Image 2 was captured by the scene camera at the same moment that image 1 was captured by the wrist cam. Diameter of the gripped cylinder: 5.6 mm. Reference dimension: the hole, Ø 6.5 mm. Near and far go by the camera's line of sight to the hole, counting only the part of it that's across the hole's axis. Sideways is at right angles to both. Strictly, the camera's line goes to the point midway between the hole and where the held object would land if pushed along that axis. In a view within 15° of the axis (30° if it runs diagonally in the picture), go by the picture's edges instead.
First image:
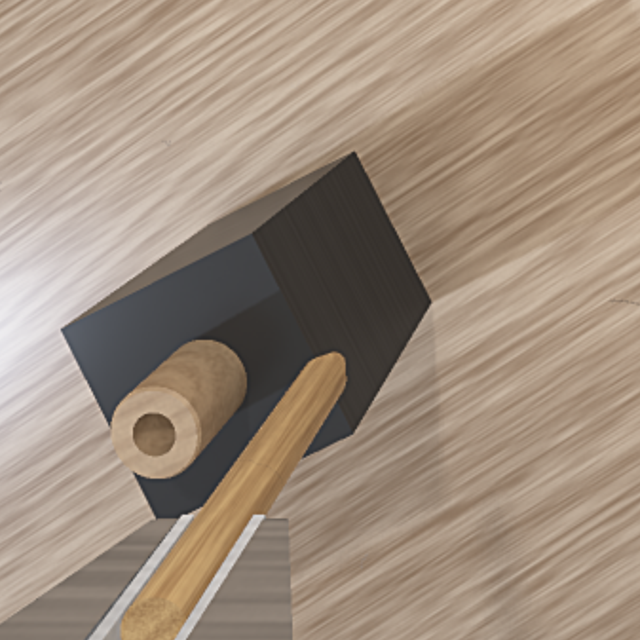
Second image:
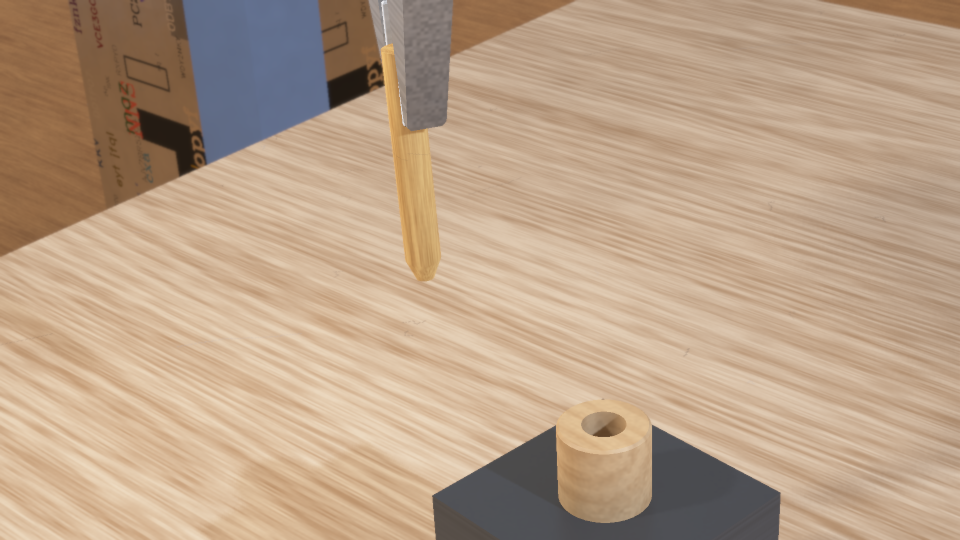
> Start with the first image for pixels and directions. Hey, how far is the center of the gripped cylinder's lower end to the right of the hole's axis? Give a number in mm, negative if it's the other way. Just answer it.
12.2
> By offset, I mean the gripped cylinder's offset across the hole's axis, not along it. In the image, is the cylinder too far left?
No
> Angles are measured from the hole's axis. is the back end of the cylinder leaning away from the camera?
no
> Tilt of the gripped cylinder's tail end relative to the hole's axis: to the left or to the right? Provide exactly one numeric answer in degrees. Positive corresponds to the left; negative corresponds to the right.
-1
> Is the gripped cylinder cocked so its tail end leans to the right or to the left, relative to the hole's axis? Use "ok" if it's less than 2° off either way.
ok
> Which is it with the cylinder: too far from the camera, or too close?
Too close to the camera, 34.4 mm.
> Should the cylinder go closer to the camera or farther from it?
Farther
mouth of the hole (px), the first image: (154, 434)
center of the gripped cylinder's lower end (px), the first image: (334, 363)
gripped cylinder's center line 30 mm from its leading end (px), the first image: (203, 559)
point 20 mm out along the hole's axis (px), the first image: (41, 551)
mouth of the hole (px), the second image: (603, 424)
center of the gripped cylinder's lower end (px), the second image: (425, 277)
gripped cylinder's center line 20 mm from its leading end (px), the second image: (412, 157)
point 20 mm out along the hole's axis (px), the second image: (601, 302)
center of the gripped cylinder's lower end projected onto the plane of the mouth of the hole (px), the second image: (430, 337)
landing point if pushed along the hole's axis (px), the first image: (368, 316)
